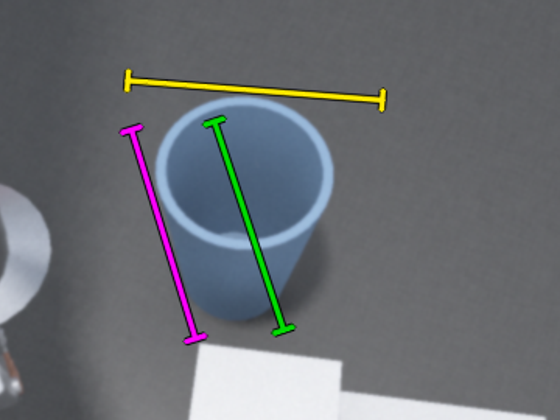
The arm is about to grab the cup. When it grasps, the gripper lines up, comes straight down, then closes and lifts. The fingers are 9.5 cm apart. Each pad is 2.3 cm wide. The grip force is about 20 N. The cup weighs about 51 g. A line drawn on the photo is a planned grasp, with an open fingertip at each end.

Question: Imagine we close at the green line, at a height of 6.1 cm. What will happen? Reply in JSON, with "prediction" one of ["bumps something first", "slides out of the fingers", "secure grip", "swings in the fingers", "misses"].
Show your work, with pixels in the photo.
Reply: Open fingertips: [214, 121] and [283, 330]
Way in: clear.
The fingers overlap it by 2.9 cm from their tips.
Width at the pads: 6.0 cm
Once gripped, the pads press on it head-on.
Weight: about 51 g
Center of mass: [238, 229], 0.1 cm horizontally from the middle of where it's gripped
The pads can hold that.
Answer: {"prediction": "secure grip"}
